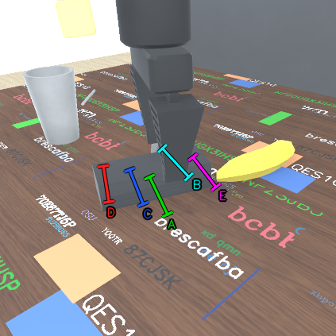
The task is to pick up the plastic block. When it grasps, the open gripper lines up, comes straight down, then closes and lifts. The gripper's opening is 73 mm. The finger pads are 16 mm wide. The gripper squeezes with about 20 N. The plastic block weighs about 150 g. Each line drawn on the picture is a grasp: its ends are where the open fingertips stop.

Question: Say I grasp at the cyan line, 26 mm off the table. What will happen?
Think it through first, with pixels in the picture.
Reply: Open fingertips: (162, 148) and (188, 176)
Way in: clear.
The fingers overlap it by 4 mm from their tips.
Width at the pads: 47 mm
Once gripped, the pads press on it head-on.
Weight: about 150 g
Center of mass: (152, 175), 26 mm horizontally from the middle of where it's gripped
The pads can hold that.
Answer: It's held firmly, and lifts cleanly.
